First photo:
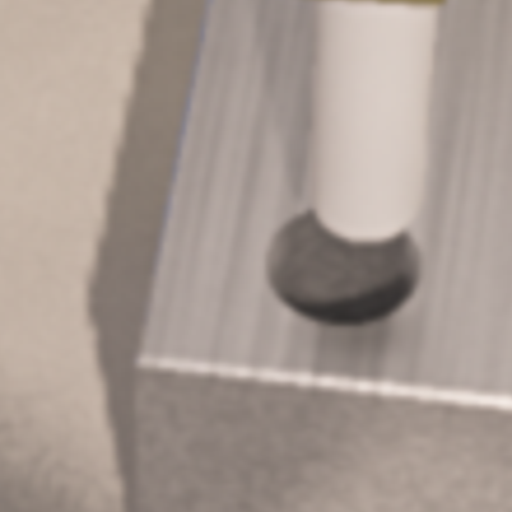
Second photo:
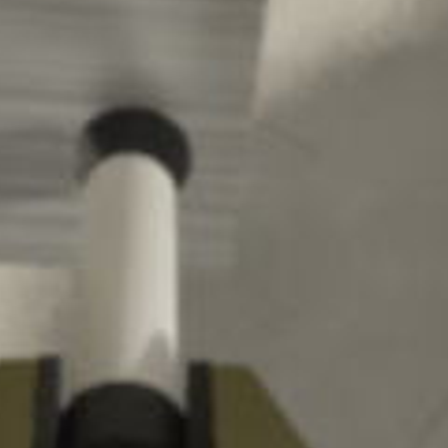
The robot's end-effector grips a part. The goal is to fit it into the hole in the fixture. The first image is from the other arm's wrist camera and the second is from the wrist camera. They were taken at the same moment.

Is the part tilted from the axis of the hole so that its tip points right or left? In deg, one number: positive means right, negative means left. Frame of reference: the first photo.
0

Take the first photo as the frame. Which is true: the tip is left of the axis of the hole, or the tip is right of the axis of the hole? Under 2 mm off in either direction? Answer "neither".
neither
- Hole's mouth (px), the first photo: (343, 264)
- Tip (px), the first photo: (365, 201)
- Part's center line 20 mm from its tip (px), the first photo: (375, 10)
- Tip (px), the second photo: (129, 188)
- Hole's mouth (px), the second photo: (131, 159)
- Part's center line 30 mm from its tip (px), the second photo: (123, 397)
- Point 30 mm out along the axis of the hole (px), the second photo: (125, 354)
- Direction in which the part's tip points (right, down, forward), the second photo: [0.01, -0.67, 0.74]
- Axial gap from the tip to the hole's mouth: 7.2 mm
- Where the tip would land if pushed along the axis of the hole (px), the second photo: (130, 147)
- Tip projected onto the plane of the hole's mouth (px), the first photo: (361, 265)
